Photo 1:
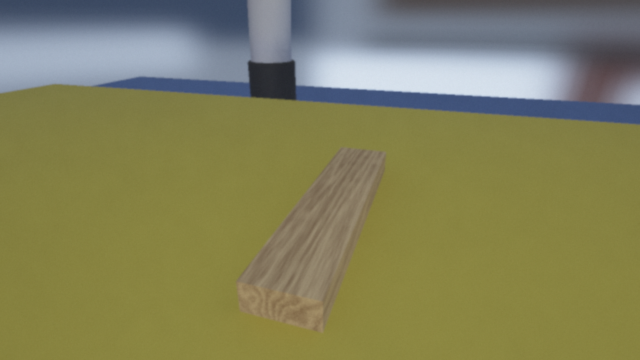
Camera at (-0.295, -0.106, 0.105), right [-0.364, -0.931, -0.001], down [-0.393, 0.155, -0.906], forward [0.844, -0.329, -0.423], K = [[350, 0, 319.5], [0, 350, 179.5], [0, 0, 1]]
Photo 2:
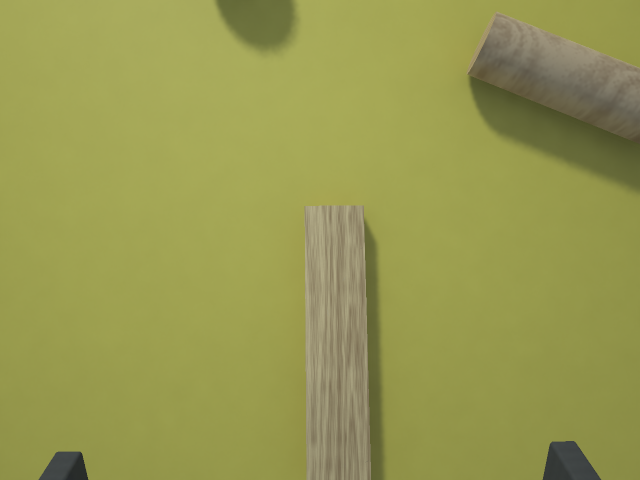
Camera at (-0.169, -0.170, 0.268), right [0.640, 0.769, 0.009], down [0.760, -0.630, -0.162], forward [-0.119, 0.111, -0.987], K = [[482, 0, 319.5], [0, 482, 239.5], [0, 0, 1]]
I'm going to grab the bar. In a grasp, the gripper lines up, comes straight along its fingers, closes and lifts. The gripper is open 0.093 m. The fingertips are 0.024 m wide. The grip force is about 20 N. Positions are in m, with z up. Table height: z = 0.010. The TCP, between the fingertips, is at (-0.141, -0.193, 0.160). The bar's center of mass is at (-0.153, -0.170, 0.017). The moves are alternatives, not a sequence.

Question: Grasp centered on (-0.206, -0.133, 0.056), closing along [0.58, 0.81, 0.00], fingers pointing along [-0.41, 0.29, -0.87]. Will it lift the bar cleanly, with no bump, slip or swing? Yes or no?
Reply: No

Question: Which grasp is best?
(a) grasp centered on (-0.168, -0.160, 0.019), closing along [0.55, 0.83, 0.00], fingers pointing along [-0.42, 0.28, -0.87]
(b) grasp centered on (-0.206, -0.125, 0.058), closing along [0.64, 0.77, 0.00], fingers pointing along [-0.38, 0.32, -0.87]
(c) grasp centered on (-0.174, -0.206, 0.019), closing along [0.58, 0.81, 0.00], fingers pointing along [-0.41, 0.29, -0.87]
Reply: (a)

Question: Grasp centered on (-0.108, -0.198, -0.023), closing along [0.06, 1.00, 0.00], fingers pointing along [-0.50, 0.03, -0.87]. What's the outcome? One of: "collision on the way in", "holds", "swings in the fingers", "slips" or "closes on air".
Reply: collision on the way in

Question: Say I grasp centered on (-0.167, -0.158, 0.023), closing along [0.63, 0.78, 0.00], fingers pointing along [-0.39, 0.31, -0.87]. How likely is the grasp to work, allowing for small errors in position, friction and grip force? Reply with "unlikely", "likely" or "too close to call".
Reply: likely

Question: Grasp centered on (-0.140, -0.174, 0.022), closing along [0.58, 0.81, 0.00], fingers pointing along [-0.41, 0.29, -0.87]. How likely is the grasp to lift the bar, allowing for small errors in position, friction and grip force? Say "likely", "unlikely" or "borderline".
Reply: likely

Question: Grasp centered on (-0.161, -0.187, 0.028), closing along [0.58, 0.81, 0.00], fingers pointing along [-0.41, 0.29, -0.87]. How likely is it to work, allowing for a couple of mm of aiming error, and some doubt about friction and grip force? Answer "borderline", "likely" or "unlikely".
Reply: borderline
